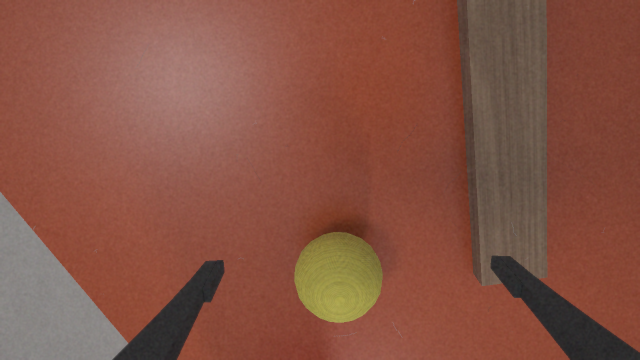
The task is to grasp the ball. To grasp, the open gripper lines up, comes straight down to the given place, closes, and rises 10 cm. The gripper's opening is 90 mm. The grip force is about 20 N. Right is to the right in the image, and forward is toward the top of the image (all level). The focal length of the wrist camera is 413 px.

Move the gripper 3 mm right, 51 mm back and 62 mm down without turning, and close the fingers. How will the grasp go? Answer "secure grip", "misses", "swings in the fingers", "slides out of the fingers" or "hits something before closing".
slides out of the fingers

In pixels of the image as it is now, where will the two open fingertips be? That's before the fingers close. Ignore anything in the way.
(263, 296) and (437, 294)

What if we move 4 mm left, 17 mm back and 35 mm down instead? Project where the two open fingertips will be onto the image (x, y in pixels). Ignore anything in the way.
(235, 260) and (443, 257)
